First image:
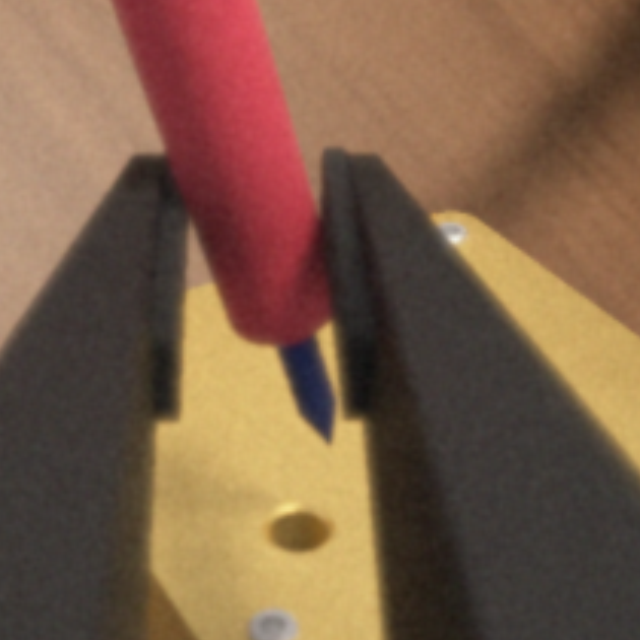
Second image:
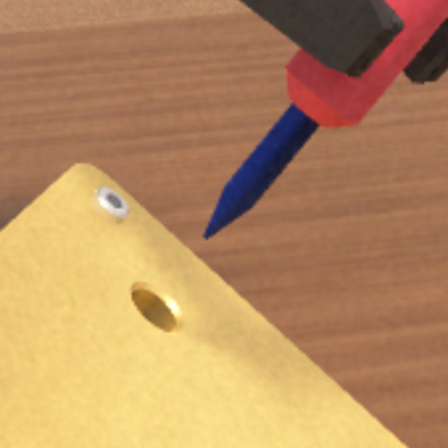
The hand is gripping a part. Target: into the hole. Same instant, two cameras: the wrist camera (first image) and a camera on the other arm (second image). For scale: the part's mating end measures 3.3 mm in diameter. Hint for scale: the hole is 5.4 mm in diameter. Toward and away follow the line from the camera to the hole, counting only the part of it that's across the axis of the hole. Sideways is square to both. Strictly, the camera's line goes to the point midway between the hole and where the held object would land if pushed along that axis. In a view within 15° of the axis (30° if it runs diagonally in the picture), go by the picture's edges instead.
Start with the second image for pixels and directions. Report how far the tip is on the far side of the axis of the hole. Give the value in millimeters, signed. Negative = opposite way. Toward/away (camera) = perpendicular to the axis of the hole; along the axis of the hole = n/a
-2.1

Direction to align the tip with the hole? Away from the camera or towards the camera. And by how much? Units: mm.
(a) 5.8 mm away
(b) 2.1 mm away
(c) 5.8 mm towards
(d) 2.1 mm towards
b

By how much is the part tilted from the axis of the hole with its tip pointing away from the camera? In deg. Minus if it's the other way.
-17

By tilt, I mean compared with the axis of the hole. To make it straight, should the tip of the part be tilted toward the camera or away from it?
The tip should be tilted 17° away from the camera.
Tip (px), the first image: (329, 442)
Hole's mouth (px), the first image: (298, 527)
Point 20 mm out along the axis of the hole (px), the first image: (301, 345)
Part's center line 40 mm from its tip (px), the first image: (201, 54)
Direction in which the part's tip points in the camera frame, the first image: [0.25, 0.82, 0.52]
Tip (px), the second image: (204, 238)
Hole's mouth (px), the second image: (157, 306)
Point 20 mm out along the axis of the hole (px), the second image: (288, 166)
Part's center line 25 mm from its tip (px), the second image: (376, 28)
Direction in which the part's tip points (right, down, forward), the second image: [-0.63, 0.77, 0.11]
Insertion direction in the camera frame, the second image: [-0.61, 0.69, 0.39]
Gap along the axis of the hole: 9.9 mm
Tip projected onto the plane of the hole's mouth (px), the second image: (140, 306)
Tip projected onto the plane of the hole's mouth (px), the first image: (326, 527)

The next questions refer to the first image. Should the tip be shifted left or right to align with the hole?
Left

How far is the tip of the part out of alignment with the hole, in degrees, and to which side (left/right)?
13 degrees, right
